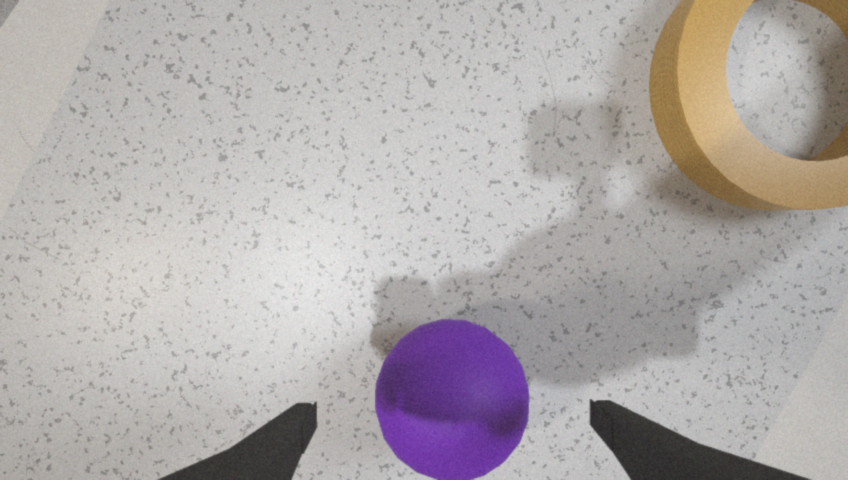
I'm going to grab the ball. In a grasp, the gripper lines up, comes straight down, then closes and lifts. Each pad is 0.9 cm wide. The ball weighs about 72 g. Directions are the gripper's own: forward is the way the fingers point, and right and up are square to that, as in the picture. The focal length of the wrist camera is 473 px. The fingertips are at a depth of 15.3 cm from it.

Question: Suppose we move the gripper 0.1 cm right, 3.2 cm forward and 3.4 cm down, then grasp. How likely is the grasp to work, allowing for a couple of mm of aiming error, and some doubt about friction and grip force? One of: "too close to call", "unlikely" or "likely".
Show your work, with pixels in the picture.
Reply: Open fingertips: (339, 465) and (563, 462)
Their height above the table: 3.6 cm
Way in: clear.
The fingers overlap it by 1.7 cm from their tips.
They meet a corner or a slope.
That's too steep for friction to hold.
Answer: unlikely

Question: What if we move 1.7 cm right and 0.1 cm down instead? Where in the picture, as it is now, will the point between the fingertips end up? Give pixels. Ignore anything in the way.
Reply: (505, 415)

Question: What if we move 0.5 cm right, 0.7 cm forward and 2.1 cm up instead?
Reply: (467, 343)
